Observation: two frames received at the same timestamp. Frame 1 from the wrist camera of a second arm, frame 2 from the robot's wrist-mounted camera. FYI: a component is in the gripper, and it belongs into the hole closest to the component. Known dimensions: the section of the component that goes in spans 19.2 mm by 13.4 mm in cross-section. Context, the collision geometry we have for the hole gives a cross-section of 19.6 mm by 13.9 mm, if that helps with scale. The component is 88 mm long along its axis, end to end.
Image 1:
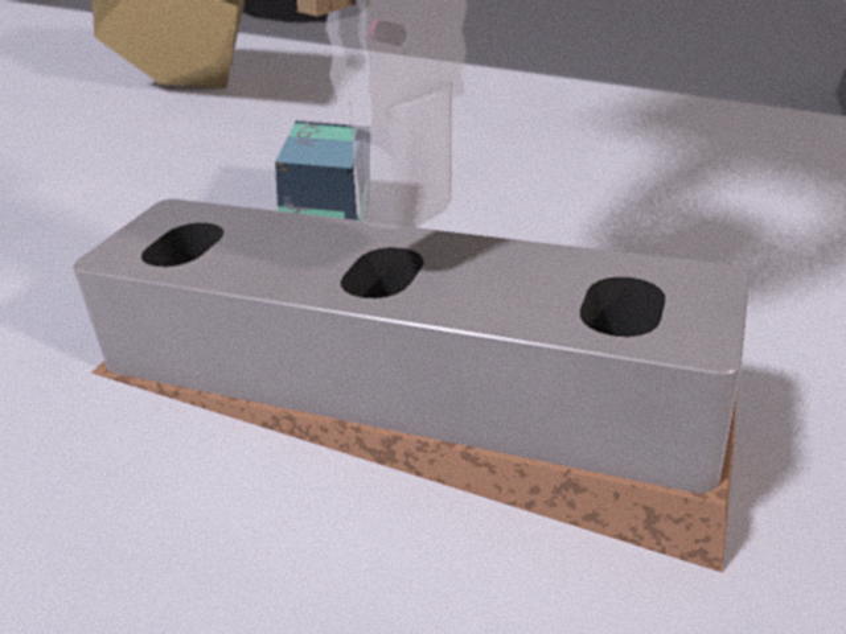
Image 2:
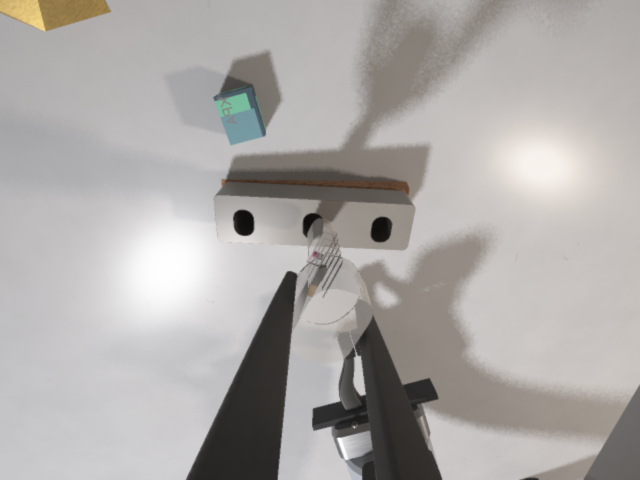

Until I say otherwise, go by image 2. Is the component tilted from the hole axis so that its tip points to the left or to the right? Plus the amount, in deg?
3° left

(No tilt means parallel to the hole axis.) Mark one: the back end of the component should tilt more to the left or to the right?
left

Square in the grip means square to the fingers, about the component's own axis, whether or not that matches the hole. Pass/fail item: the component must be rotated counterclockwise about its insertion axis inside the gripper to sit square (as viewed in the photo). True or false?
False

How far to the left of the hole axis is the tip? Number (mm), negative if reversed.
-4.6

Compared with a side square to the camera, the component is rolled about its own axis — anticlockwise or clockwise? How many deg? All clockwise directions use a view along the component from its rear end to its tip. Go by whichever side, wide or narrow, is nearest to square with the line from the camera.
30° clockwise

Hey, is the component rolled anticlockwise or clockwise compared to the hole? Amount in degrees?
21° clockwise

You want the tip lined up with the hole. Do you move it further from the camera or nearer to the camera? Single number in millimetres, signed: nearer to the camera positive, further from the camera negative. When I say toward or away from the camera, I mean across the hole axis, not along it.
-2.8
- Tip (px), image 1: (405, 209)
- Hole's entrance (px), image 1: (382, 271)
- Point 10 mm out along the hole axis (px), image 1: (378, 225)
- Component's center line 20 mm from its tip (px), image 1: (401, 105)
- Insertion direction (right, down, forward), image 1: [0.06, 0.83, 0.55]
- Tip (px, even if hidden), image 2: (319, 231)
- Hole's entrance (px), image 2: (312, 226)
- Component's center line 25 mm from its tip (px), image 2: (321, 251)
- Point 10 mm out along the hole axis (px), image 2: (312, 233)
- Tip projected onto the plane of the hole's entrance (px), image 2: (319, 222)
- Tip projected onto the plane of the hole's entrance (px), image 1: (409, 267)
